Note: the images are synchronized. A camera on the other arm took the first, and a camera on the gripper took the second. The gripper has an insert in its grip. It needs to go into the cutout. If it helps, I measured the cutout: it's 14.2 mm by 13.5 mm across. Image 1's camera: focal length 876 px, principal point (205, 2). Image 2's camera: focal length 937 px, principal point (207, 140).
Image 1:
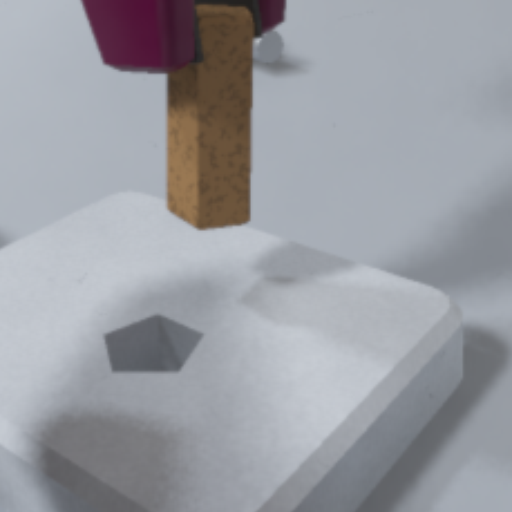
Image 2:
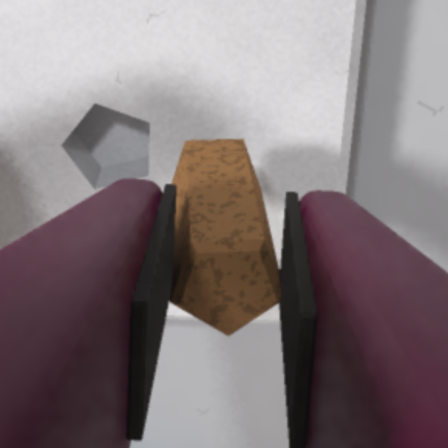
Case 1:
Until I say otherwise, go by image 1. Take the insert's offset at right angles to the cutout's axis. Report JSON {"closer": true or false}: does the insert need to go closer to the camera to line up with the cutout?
{"closer": true}
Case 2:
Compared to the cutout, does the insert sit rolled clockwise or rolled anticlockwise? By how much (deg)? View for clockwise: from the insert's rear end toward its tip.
anticlockwise, 21 deg
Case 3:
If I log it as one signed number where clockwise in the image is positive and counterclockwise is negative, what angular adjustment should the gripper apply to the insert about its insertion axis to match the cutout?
21°
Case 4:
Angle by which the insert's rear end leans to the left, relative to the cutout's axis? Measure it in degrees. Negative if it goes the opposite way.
-3
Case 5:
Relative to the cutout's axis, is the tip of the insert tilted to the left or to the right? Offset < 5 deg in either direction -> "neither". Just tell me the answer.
neither
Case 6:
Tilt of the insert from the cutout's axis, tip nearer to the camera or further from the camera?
nearer
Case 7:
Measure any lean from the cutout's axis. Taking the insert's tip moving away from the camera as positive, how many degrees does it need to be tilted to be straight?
2°
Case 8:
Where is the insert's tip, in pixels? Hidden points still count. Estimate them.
(211, 215)
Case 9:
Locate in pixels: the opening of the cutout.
(151, 344)
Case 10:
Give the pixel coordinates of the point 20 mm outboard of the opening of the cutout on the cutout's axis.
(142, 208)
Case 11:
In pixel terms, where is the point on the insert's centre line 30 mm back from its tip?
(213, 17)
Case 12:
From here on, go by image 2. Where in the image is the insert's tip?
(214, 173)
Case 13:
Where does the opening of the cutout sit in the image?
(109, 147)
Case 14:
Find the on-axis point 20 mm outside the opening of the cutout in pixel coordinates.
(92, 202)
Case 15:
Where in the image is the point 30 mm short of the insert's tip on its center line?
(228, 284)
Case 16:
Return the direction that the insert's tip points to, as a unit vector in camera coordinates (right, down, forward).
[-0.04, -0.38, 0.93]
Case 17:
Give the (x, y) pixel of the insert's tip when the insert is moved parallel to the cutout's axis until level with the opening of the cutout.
(215, 142)
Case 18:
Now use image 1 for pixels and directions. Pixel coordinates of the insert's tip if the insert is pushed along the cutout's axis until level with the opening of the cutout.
(215, 289)
